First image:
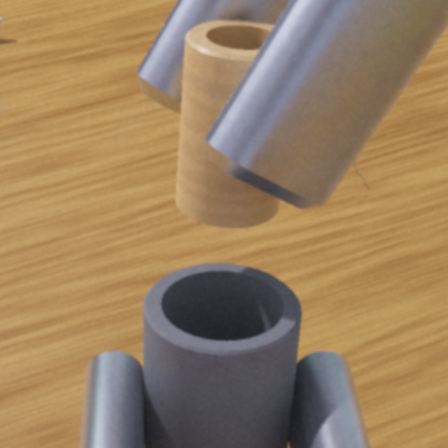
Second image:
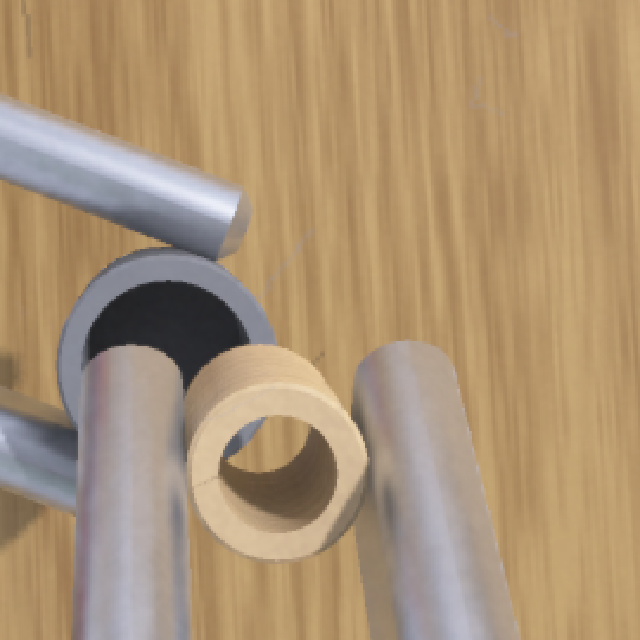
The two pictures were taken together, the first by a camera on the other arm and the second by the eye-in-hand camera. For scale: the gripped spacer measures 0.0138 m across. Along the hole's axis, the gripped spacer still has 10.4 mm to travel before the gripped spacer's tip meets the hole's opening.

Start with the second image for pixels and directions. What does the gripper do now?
Tilt the gripped spacer's tail end 2° toward the top of the picture, pivoting on its tip. Shift the gripped spacer 7.9 mm to the left and 3.9 mm toward the top of the picture. Then push it straight in.
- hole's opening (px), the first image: (222, 304)
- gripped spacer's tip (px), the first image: (227, 202)
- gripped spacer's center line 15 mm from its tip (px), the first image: (237, 96)
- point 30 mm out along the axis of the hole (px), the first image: (233, 90)
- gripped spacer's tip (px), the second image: (259, 422)
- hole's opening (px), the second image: (167, 366)
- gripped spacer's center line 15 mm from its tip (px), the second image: (270, 454)
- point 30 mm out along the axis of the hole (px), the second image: (172, 406)
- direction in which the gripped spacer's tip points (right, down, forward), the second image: [-0.01, -0.04, 1.00]
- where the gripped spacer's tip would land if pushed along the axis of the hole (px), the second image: (251, 407)
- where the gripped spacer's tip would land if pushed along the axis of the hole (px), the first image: (224, 268)
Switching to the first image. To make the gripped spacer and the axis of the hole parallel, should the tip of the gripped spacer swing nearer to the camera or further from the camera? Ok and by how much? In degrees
1° further
